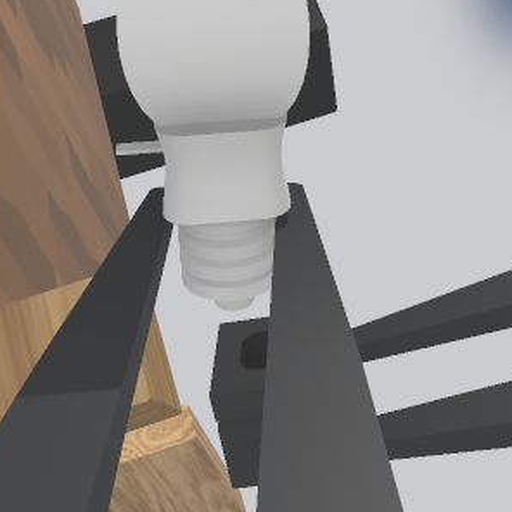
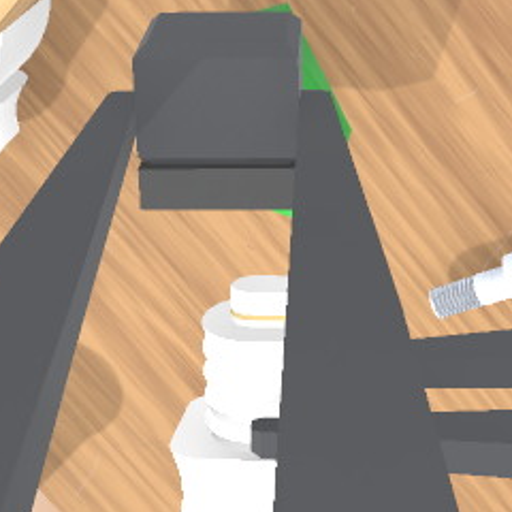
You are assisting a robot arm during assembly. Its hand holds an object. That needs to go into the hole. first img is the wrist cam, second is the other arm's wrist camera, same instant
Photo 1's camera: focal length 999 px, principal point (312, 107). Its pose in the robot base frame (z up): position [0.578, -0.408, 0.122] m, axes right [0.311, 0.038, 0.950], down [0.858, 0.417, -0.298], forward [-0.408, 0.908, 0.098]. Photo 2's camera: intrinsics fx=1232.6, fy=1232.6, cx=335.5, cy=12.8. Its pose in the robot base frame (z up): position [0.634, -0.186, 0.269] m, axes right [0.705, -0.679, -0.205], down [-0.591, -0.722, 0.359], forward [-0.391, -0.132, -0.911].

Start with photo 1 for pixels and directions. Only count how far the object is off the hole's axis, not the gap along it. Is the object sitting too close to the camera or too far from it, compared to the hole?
Too close
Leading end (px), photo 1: (233, 293)
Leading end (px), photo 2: (268, 283)
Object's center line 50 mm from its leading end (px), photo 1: (214, 27)

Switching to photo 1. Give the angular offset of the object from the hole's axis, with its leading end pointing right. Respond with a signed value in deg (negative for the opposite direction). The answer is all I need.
-7

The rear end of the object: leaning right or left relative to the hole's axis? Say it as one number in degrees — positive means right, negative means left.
7
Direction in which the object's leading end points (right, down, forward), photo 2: [-0.02, -0.99, -0.16]

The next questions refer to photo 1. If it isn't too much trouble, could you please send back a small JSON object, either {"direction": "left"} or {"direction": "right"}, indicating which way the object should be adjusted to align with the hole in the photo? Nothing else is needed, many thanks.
{"direction": "right"}

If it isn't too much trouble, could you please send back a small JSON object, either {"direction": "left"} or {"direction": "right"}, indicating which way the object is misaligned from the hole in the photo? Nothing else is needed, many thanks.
{"direction": "left"}

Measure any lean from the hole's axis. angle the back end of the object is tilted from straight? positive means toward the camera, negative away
+2°

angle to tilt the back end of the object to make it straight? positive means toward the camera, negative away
-2°
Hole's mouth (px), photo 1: (259, 350)
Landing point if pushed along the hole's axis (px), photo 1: (251, 370)
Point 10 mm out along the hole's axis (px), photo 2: (227, 246)
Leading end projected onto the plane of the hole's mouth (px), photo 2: (265, 180)
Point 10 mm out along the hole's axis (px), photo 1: (250, 306)
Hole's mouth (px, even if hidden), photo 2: (225, 184)
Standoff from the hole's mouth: 16.9 mm
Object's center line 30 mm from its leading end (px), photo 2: (273, 468)

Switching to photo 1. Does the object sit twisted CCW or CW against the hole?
It sits twisted 6° CCW.

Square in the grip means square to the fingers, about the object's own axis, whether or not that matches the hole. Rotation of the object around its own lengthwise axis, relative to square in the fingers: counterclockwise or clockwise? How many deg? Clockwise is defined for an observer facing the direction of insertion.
Counterclockwise, 6°
